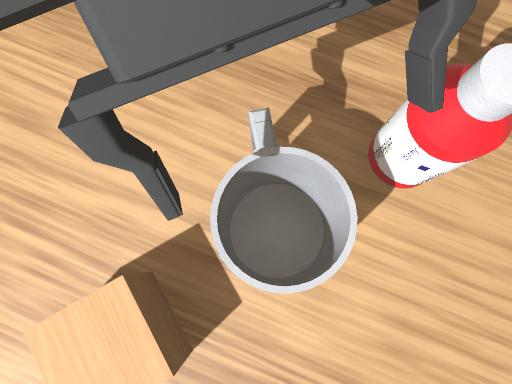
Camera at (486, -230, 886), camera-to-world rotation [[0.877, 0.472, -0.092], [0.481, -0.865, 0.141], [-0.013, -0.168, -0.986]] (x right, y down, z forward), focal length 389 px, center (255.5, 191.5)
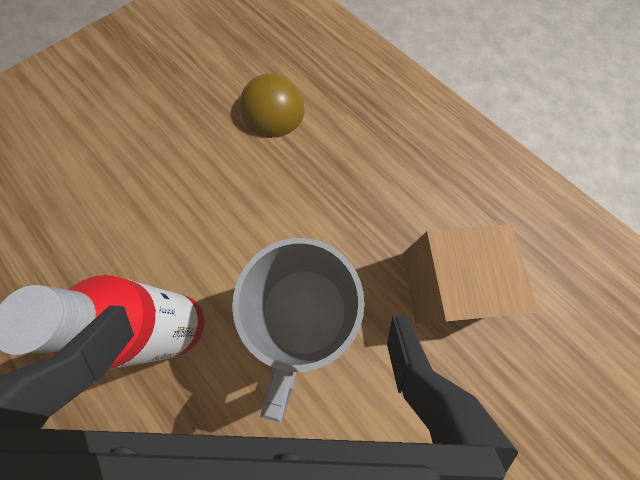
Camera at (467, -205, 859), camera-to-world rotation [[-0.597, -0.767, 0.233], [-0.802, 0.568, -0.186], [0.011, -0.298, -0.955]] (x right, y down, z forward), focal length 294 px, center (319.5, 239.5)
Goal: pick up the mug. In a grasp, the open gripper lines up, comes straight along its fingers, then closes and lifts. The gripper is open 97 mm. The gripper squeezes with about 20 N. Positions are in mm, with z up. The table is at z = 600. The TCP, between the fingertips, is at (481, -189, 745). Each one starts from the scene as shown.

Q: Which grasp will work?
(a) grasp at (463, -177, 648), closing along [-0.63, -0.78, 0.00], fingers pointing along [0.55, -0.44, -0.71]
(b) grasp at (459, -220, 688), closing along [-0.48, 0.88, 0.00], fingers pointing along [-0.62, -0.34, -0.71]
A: (a)

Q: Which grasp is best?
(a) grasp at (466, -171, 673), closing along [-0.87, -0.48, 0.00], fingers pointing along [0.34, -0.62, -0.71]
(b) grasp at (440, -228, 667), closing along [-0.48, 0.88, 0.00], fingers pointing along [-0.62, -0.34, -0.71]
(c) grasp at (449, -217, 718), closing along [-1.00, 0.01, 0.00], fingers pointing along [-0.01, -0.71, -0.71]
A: (a)

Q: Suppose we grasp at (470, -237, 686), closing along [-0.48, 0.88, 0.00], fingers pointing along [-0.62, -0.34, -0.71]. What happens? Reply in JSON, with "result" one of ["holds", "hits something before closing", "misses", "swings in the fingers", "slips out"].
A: {"result": "hits something before closing"}

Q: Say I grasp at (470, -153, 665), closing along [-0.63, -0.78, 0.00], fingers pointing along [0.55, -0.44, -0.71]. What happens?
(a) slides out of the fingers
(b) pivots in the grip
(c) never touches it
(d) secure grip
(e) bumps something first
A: d

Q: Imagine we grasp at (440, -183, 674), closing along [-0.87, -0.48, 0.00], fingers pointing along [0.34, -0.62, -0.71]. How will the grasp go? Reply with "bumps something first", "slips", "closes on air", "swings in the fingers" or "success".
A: success

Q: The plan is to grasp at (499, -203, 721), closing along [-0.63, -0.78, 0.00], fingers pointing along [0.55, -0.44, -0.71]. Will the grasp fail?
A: Yes.

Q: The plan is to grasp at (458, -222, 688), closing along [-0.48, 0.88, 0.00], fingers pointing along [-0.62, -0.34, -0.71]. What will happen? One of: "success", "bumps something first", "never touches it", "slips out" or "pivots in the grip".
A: slips out

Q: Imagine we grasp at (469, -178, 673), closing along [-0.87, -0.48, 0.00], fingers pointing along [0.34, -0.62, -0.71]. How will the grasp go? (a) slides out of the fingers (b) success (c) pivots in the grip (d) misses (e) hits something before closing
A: b

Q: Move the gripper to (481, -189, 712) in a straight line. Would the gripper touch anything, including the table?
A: No

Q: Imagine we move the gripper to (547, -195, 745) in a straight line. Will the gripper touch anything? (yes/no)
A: no
